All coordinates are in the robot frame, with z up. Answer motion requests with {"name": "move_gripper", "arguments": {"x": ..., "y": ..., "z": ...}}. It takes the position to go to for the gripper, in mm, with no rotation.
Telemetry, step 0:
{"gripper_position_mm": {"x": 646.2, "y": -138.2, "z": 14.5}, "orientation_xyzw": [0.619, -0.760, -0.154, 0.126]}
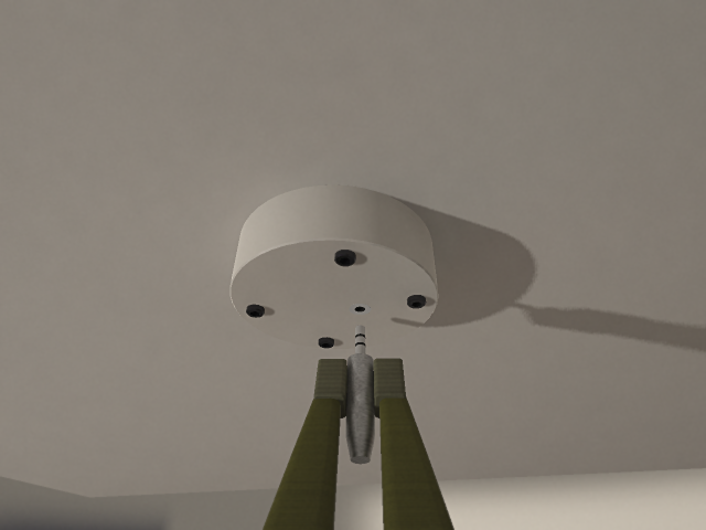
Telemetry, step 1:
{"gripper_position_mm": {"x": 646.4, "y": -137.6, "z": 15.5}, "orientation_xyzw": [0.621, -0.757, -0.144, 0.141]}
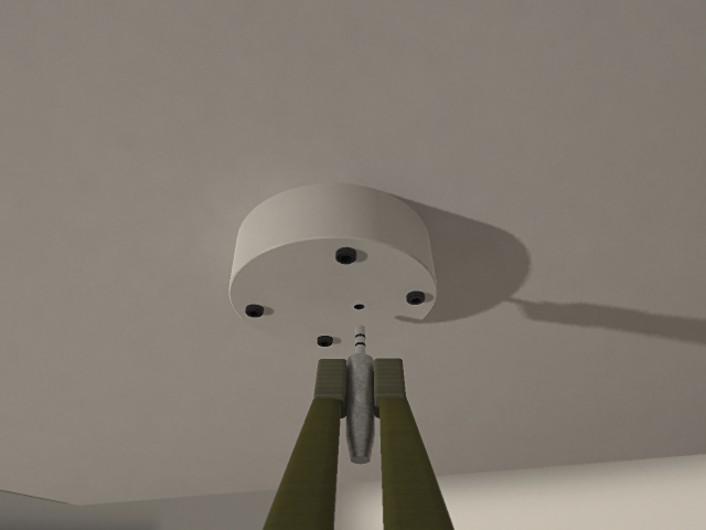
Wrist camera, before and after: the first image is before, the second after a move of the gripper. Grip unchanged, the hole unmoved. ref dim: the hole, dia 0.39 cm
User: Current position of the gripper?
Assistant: {"x": 646.4, "y": -137.6, "z": 15.5}
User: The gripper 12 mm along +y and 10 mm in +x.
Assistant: {"name": "move_gripper", "arguments": {"x": 656.4, "y": -125.6, "z": 15.5}}
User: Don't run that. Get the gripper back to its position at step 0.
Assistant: {"name": "move_gripper", "arguments": {"x": 646.2, "y": -138.2, "z": 14.5}}
